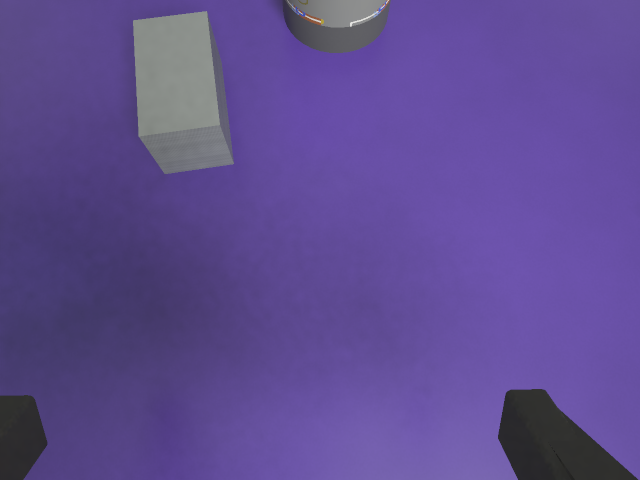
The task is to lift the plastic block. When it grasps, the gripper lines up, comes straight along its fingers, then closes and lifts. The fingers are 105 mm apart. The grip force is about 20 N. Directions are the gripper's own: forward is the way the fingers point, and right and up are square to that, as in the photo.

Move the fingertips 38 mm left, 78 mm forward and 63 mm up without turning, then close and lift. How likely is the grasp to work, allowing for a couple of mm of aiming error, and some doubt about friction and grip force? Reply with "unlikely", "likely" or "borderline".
unlikely
